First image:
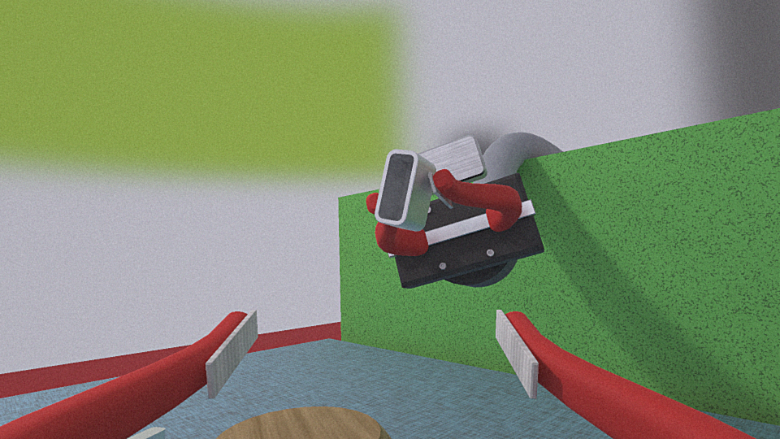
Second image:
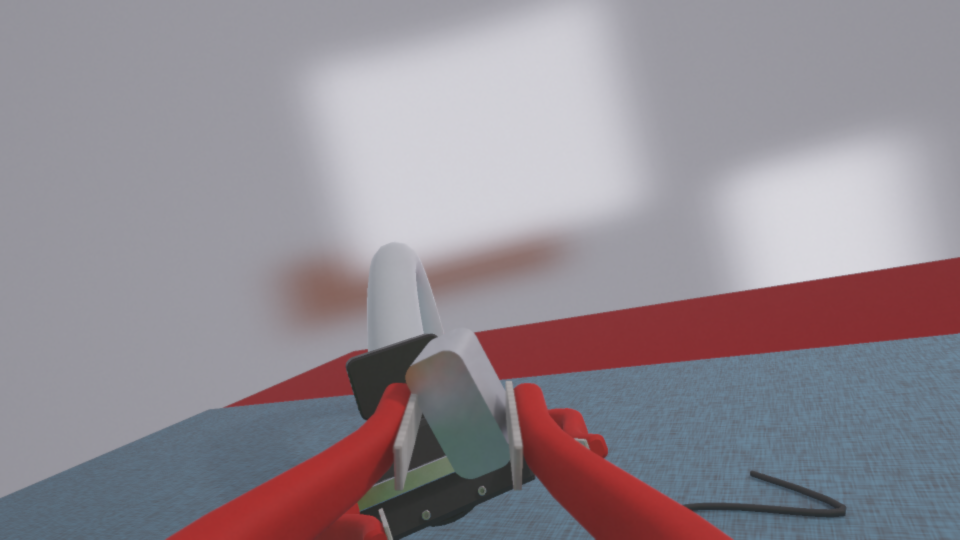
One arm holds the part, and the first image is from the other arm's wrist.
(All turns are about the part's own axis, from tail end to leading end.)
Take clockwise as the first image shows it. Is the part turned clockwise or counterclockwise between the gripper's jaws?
Clockwise

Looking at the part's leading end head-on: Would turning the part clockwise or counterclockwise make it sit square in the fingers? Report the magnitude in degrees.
28 degrees counterclockwise

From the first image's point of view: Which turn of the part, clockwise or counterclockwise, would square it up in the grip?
Counterclockwise

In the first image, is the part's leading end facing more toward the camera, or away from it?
Toward
